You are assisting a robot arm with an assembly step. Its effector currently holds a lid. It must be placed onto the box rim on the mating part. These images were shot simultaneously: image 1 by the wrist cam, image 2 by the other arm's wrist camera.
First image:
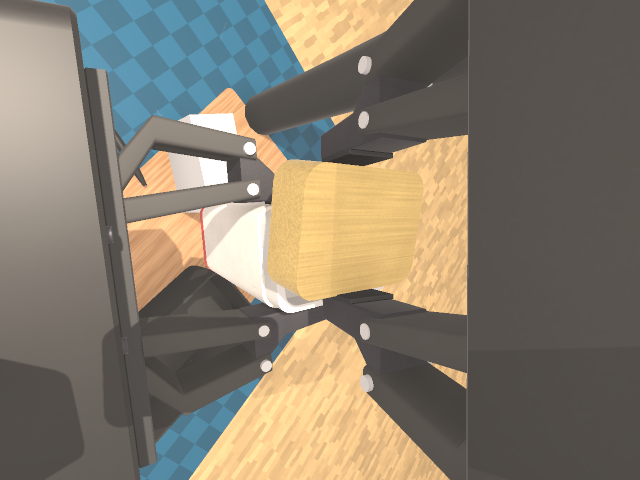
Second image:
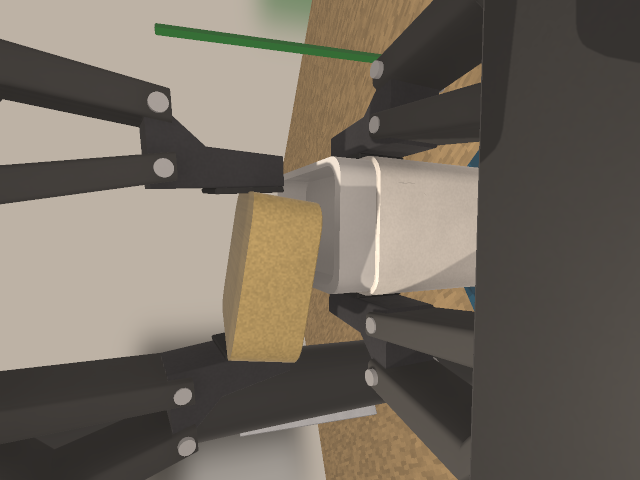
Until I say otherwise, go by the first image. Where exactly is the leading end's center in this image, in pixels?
[334, 222]

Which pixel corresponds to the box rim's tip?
[336, 254]

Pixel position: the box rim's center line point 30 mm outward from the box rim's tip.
[385, 265]

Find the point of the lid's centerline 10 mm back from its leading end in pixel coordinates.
[353, 227]

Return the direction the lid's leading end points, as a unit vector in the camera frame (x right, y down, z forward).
[-0.64, -0.22, 0.74]

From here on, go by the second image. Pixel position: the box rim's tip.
[302, 225]

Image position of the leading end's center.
[288, 267]

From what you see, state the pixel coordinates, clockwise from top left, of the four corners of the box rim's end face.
[277, 176], [340, 152], [338, 297], [277, 273]

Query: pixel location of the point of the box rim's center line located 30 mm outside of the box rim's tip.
[212, 224]

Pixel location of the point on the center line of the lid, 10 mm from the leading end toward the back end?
[258, 264]

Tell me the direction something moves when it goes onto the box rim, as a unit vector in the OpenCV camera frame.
[0.90, -0.01, 0.43]

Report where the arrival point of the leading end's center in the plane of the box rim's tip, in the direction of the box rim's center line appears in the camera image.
[306, 267]

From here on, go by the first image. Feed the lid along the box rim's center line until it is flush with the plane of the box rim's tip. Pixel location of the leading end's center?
[325, 221]

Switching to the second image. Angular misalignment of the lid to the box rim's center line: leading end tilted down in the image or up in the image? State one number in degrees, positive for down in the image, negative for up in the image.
+8

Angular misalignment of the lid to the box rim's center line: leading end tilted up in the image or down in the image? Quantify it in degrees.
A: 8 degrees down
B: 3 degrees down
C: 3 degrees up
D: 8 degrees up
A

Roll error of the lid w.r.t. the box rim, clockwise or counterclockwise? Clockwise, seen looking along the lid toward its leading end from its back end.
Clockwise

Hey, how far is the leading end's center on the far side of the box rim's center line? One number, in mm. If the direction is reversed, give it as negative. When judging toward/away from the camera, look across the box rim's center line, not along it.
-3

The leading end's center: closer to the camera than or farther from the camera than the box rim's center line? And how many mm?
3 mm closer

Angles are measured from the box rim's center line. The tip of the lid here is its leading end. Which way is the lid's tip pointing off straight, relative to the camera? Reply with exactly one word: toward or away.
toward

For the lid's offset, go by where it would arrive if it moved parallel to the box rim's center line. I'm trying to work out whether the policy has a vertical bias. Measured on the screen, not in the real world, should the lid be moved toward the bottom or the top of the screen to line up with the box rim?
Top

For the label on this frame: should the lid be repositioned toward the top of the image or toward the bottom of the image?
Top

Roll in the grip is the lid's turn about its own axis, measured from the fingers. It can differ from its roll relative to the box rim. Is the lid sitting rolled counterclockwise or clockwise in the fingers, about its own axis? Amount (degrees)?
1 degree counterclockwise
